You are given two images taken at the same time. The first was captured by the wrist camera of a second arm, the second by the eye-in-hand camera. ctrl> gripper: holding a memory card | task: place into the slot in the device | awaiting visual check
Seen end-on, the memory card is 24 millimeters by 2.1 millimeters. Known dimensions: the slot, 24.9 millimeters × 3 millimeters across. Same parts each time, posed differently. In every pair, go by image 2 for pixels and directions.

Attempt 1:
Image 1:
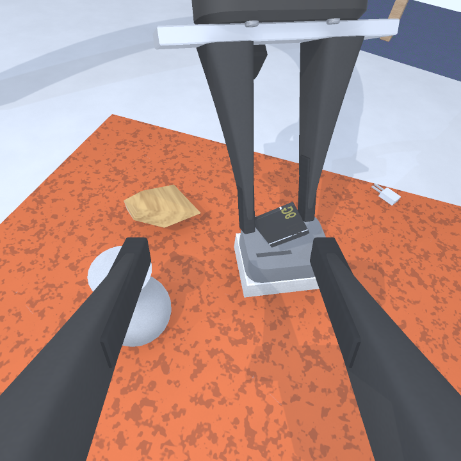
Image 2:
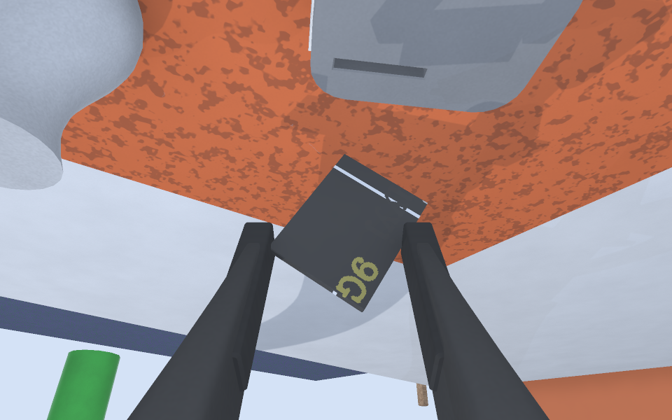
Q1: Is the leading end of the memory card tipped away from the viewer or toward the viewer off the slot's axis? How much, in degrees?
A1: away, 9 degrees
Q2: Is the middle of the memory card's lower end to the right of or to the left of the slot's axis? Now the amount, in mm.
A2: left, 1 mm
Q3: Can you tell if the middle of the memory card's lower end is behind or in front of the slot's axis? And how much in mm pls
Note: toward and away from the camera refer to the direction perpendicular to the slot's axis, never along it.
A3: behind, 9 mm
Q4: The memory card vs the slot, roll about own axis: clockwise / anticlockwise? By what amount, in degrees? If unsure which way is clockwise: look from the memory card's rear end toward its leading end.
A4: clockwise, 2 degrees
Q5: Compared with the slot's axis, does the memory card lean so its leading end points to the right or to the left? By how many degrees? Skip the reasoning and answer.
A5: right, 30 degrees
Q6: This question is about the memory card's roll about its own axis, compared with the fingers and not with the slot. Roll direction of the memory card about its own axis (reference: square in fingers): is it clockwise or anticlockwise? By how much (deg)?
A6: clockwise, 10 degrees
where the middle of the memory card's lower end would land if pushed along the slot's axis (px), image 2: (378, 96)
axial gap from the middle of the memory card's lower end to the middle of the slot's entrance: 29 mm

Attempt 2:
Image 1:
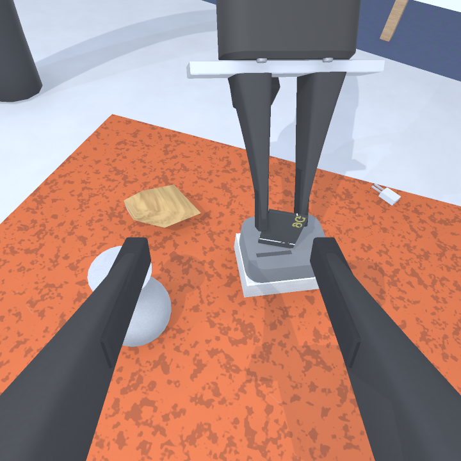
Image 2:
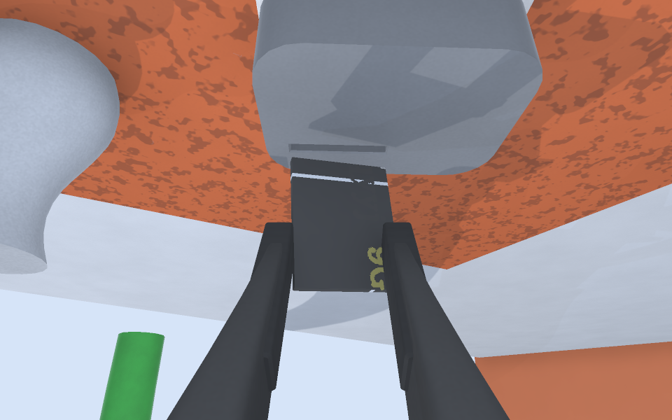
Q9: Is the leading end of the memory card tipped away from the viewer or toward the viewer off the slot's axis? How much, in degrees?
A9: away, 1 degree
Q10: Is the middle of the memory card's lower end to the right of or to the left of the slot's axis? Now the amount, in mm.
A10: 0 mm
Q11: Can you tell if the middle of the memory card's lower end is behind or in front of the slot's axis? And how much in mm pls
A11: in front, 3 mm
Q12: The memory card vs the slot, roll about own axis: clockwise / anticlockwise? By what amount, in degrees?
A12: clockwise, 15 degrees
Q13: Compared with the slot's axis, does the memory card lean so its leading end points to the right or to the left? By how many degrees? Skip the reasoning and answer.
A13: left, 4 degrees
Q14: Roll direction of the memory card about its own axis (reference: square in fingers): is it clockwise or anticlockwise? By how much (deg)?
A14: clockwise, 17 degrees
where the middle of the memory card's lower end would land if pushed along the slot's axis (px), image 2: (339, 143)
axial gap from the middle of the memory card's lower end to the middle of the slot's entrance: 6 mm

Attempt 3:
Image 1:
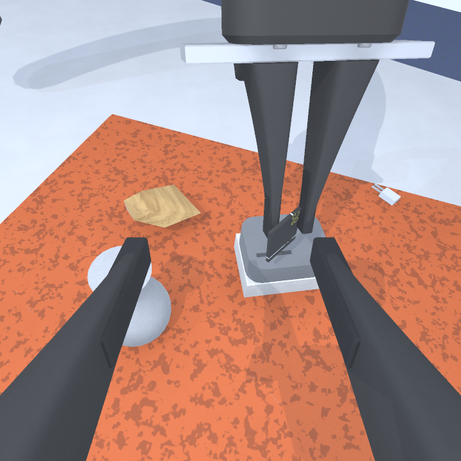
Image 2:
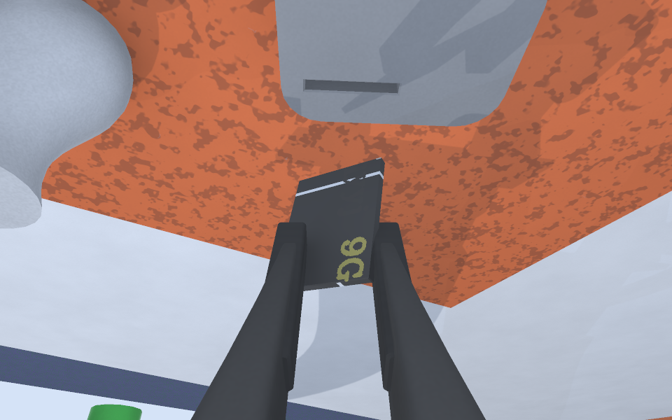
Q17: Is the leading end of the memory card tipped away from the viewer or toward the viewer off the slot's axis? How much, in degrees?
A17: toward, 2 degrees
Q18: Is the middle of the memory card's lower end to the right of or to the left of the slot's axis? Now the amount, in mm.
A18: left, 4 mm
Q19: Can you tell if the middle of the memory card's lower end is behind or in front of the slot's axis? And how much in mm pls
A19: behind, 10 mm
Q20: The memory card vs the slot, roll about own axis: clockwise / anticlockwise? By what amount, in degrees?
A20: anticlockwise, 33 degrees
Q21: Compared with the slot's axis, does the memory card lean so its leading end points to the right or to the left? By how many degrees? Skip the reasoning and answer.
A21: right, 8 degrees
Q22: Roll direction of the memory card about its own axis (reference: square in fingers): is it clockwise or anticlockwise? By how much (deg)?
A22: anticlockwise, 30 degrees
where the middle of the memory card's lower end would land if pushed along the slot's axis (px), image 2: (339, 118)
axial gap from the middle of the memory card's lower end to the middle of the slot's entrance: 21 mm

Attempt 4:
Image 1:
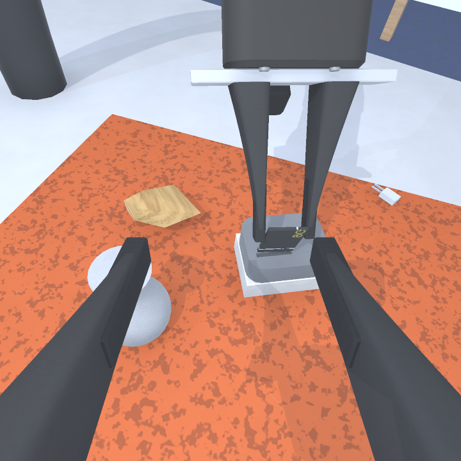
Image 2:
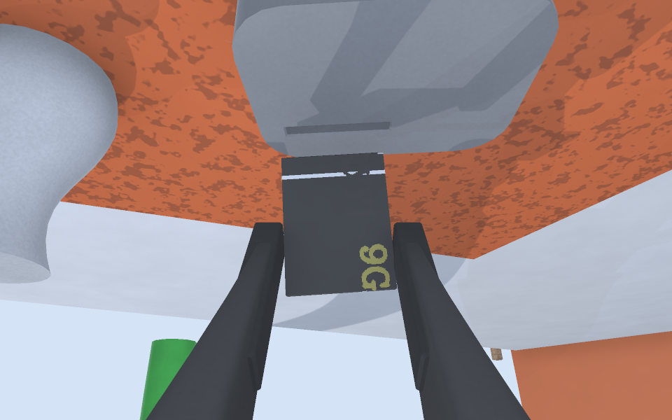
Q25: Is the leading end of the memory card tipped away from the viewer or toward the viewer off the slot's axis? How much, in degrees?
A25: toward, 10 degrees
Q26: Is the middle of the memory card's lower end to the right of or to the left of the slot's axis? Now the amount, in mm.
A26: left, 2 mm
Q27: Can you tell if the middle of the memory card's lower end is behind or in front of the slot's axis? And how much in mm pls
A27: behind, 2 mm
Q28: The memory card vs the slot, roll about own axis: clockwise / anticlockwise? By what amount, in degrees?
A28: clockwise, 3 degrees
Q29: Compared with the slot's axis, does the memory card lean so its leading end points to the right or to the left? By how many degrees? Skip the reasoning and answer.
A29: left, 2 degrees
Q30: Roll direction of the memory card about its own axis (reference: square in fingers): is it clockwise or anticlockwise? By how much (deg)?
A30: clockwise, 1 degree
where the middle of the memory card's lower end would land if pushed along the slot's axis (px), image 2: (331, 134)
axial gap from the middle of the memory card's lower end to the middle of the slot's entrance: 7 mm

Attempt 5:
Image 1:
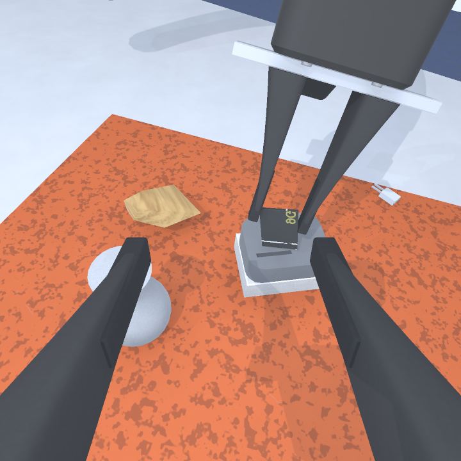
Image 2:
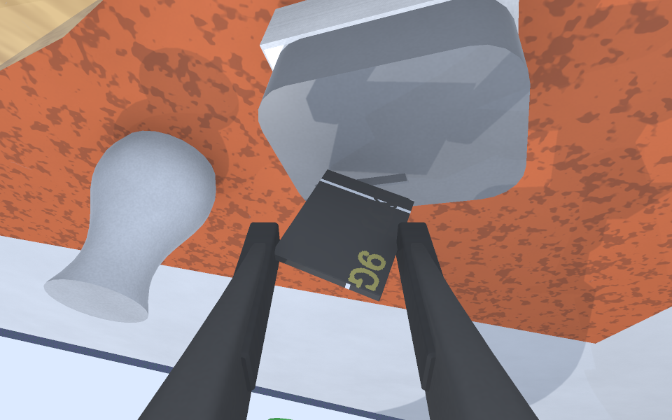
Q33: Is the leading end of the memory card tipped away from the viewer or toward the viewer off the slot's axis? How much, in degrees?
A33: away, 11 degrees
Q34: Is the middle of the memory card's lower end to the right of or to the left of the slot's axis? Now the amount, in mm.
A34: right, 3 mm
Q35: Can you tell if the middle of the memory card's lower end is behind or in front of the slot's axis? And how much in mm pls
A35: in front, 3 mm
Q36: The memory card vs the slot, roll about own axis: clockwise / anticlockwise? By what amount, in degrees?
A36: clockwise, 25 degrees
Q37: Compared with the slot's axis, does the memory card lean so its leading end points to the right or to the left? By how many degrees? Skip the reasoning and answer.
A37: right, 13 degrees
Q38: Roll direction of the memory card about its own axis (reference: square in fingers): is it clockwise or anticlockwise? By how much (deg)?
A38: clockwise, 10 degrees
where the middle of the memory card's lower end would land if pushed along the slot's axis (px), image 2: (370, 176)
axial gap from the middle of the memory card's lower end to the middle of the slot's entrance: 4 mm
